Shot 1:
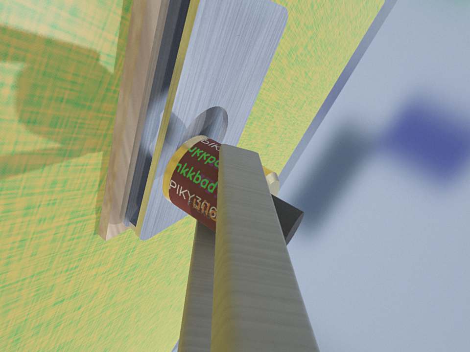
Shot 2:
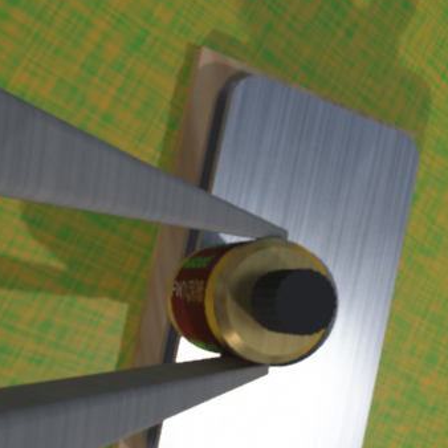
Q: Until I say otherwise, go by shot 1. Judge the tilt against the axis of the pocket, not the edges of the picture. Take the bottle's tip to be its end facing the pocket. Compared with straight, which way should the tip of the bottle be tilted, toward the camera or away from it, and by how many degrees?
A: Toward the camera, 4°

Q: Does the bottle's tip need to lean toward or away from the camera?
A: It needs to lean toward the camera.

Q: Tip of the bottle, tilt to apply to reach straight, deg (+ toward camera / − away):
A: 4°

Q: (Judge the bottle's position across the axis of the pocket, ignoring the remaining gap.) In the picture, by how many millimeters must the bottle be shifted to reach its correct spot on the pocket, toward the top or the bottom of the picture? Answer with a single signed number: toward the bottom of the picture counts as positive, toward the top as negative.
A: -11.9 mm

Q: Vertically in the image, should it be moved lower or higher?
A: Higher

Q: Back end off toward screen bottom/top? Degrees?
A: Toward screen top, 5°

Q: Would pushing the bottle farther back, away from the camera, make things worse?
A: No

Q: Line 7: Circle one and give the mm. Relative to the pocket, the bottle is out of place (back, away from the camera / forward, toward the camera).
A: Forward, toward the camera, 17.7 mm
